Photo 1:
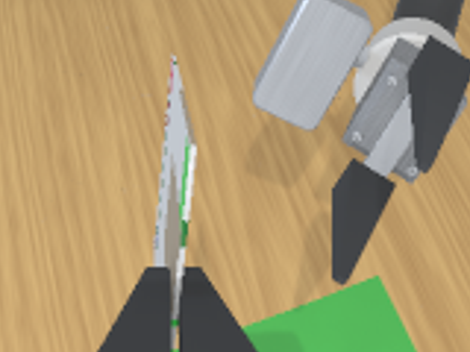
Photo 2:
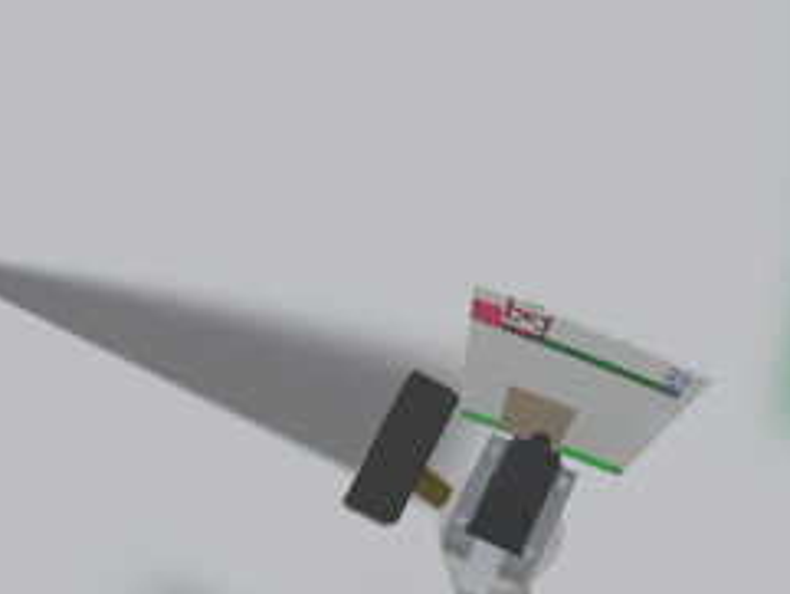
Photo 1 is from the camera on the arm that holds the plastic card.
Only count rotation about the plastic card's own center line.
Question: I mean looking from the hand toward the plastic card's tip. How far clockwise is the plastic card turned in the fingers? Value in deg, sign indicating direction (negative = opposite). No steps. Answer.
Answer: +5.0
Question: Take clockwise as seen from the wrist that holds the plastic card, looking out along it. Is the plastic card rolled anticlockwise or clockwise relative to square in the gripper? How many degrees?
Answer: clockwise, 5.0 degrees
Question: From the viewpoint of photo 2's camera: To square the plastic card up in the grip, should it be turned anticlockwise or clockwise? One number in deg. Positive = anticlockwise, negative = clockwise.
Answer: -5.0
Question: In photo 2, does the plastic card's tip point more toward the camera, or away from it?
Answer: toward
